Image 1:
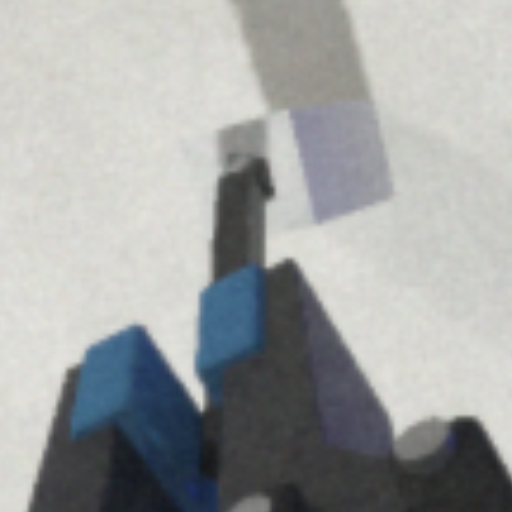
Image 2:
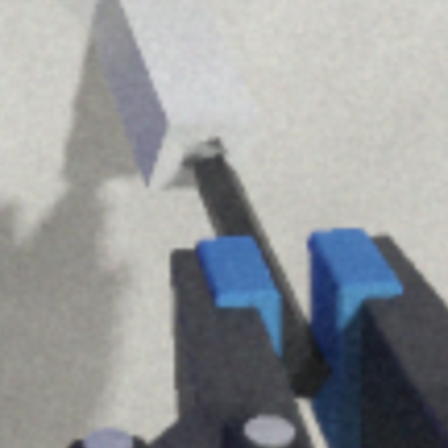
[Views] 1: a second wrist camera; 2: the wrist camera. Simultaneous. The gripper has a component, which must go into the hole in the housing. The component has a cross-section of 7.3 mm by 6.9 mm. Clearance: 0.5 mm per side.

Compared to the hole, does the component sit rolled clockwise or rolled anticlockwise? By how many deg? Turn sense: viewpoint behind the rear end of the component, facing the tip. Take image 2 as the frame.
Anticlockwise, 11°

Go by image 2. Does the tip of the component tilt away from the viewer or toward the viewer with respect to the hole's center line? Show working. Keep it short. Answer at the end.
If it were straight, the component would be seen about 52° from end-on
It's seen about 24° from end-on
Its rear end leans 52 - 24 = 28° toward the viewer, so its tip points away from the viewer
So: Away

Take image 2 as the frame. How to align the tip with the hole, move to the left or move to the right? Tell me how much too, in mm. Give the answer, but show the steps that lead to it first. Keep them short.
Tip at [213, 172], hole at [203, 156]
Gap along the axis ≈ 4.6 mm
Pushed straight in, it lands at [205, 152]
Its miss has a component of 2.6 px to the right
Scale that way ≈ 5.77 px/mm
Offset = 2.6 / 5.77 = 0.5 mm
So: Left, 0.5 mm
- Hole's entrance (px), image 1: [247, 182]
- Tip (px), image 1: [237, 191]
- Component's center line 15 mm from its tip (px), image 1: [236, 240]
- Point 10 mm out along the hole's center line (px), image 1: [221, 188]
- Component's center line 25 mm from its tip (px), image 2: [240, 234]
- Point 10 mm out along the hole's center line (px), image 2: [222, 199]
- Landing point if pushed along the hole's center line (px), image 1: [249, 188]

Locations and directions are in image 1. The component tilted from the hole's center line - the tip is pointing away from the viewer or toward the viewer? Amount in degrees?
Away, 15°

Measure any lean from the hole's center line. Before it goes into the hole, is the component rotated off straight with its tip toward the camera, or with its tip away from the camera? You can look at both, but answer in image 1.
It's rotated with its tip away from the camera.
